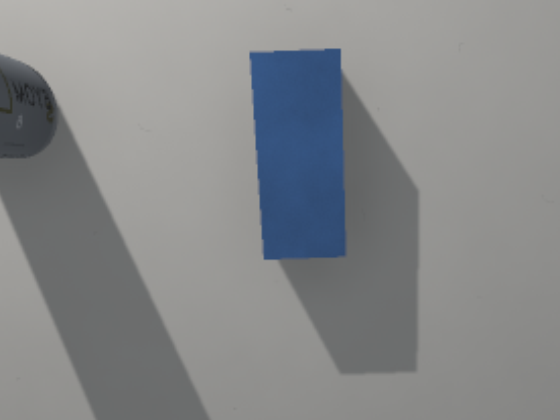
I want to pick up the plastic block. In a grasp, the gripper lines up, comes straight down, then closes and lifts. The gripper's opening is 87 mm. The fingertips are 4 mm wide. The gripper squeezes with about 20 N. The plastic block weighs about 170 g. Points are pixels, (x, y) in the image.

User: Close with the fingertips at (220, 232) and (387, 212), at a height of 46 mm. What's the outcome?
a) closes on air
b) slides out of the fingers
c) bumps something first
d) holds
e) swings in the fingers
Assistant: a
